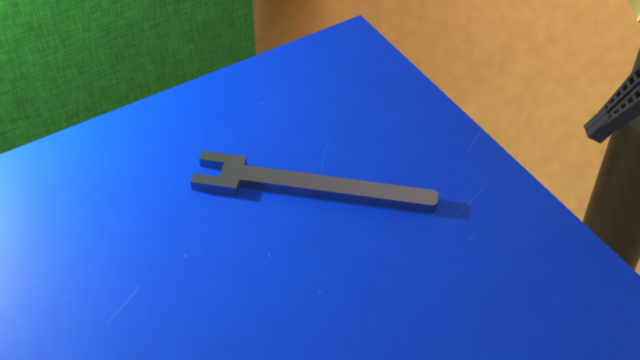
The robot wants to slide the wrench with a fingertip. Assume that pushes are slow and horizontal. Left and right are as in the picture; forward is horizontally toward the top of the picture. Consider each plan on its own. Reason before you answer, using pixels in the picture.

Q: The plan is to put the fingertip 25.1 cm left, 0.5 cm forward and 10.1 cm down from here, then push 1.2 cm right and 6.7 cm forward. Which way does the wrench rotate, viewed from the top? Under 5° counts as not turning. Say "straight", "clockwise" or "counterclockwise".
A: Center of mass: (304, 184)
Path: (302, 207) to (315, 156)
Looking along the push, its line passes 0.5 cm right of the center of mass.
Pushing on the right turns it counterclockwise.
Answer: counterclockwise

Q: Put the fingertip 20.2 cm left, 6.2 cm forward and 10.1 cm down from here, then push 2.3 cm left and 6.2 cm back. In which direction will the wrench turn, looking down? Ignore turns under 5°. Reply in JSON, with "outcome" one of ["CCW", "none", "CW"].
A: Center of mass: (304, 184)
Path: (352, 163) to (329, 210)
Looking along the push, its line passes 3.5 cm left of the center of mass.
Pushing on the left turns it clockwise.
Answer: {"outcome": "CW"}

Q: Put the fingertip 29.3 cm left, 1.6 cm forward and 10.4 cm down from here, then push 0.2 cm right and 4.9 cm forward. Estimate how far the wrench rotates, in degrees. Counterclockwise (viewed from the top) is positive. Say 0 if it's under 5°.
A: Center of mass: (304, 184)
Path: (258, 200) to (263, 163)
Looking along the push, its line passes 4.2 cm left of the center of mass.
Pushing on the left turns it clockwise.
Answer: -19

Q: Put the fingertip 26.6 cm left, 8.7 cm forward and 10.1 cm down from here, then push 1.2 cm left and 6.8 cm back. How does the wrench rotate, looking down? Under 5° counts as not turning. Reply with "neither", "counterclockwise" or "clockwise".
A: Center of mass: (304, 184)
Path: (288, 145) to (274, 195)
Looking along the push, its line passes 2.5 cm right of the center of mass.
Pushing on the right turns it counterclockwise.
Answer: counterclockwise

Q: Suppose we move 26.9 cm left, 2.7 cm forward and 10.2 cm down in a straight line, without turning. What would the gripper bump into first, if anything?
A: Path of the gripper's tip: (592, 134) to (284, 190)
Height above the table: 10.8 cm to 0.6 cm
After 26.2 cm, a finger hits the wrench at (316, 183).
Answer: The wrench

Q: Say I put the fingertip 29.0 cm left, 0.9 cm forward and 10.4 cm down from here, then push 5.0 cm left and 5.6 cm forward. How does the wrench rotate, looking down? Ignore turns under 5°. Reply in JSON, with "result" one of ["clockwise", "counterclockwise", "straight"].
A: Center of mass: (304, 184)
Path: (261, 205) to (213, 163)
Looking along the push, its line passes 4.7 cm left of the center of mass.
Pushing on the left turns it clockwise.
Answer: {"result": "clockwise"}

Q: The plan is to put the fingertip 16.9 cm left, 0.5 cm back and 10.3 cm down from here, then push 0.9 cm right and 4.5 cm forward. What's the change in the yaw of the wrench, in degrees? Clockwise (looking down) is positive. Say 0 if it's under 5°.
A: Center of mass: (304, 184)
Path: (389, 217) to (396, 182)
Looking along the push, its line passes 8.7 cm right of the center of mass.
Pushing on the right turns it counterclockwise.
Answer: -15

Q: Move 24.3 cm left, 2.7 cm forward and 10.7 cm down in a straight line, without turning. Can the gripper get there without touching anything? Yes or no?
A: Path of the gripper's tip: (592, 134) to (310, 194)
Height above the table: 10.8 cm to 0.2 cm
After 23.2 cm, a finger hits the wrench at (349, 184).
Answer: No
